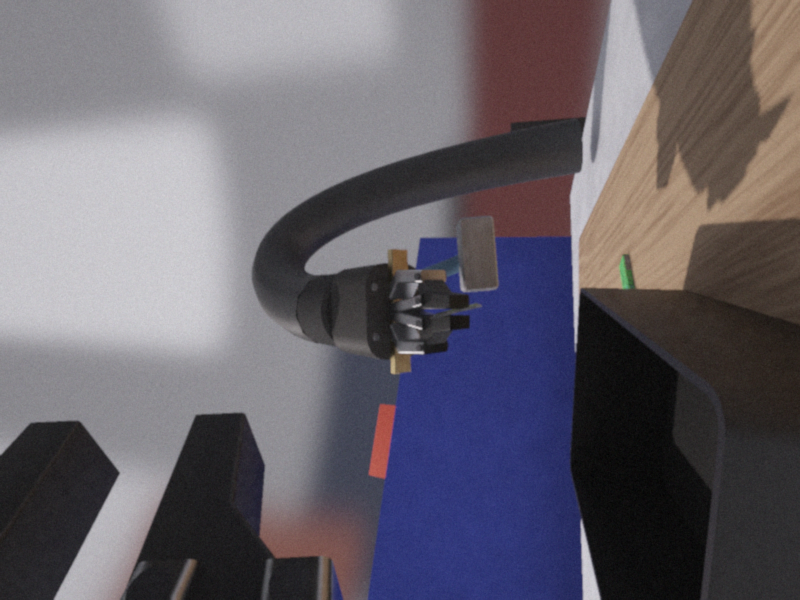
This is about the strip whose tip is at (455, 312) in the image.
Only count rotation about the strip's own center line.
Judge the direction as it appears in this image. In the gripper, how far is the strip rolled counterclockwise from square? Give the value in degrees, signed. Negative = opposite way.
13
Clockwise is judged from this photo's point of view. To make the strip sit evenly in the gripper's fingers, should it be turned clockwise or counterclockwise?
Clockwise
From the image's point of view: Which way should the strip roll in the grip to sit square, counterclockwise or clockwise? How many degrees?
13° clockwise
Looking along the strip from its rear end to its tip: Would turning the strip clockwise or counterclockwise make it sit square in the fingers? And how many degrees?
13° counterclockwise
